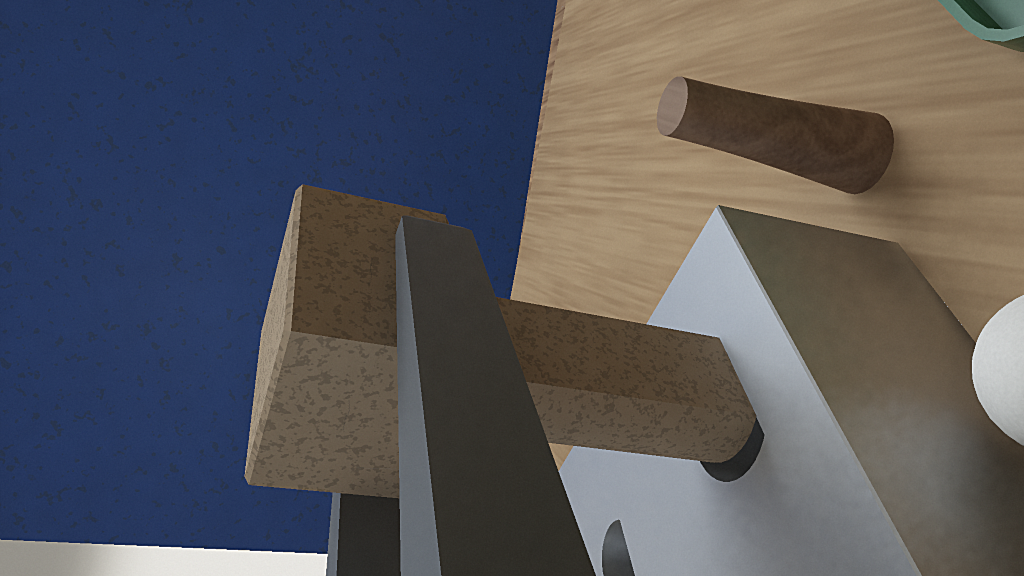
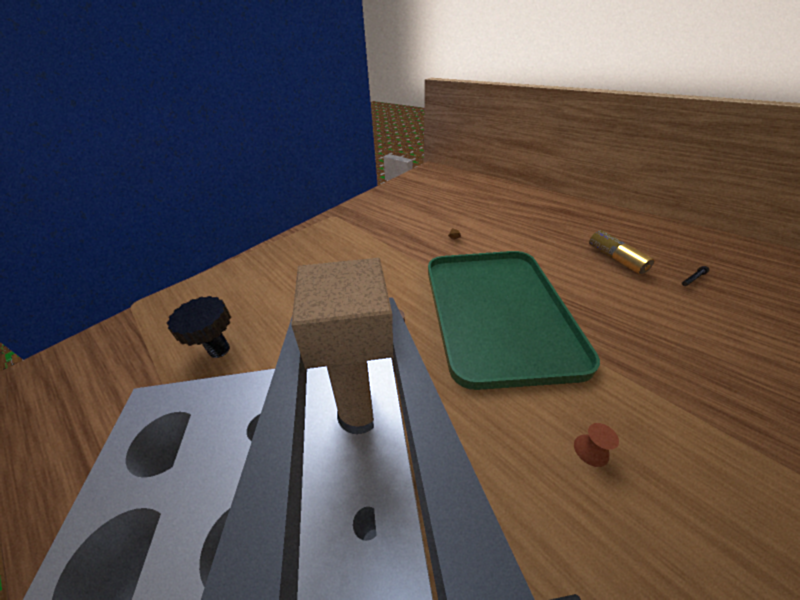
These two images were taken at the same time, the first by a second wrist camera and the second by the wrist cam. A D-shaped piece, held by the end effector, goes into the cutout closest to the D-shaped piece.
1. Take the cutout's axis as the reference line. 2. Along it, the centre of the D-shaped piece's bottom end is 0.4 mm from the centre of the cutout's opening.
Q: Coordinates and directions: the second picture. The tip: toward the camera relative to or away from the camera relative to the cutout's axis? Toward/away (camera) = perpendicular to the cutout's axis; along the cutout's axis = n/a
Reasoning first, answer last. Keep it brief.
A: The second picture: tip at [359, 405], cutout at [359, 412]
The first picture: tip at [718, 398], cutout at [726, 415]
Let g be the gap along the axis, d the offset away from the second picture's camera, and s the offset to the right in the second picture
s ≈ 1.0 mm
In the second picture it looks 4.0 mm out along the axis: 0.5 g + 0.87 d = 4.0
In the first picture it looks 2.0 mm out along the axis: 0.83 g + 0.43 d - 0.35 s = 2.0
Solving: g = 0.6 mm, d = 4.2 mm
=> Away
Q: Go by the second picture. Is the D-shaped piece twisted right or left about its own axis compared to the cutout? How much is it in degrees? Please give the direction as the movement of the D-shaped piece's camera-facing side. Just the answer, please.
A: Right, 1 degree
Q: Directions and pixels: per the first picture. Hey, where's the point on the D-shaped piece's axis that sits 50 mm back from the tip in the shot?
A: [510, 367]
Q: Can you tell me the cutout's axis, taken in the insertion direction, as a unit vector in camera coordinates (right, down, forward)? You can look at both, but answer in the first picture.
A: [0.94, 0.15, 0.32]
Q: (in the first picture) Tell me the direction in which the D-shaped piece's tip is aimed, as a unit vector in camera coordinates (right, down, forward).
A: [0.93, 0.17, 0.34]
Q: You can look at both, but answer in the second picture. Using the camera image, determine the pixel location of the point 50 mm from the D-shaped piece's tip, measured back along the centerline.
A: [351, 355]
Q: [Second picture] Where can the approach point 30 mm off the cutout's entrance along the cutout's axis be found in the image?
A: [353, 384]
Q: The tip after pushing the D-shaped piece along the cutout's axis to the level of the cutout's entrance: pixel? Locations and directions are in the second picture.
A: [359, 405]
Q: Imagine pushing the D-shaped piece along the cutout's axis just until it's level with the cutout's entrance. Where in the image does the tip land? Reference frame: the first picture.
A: [720, 398]
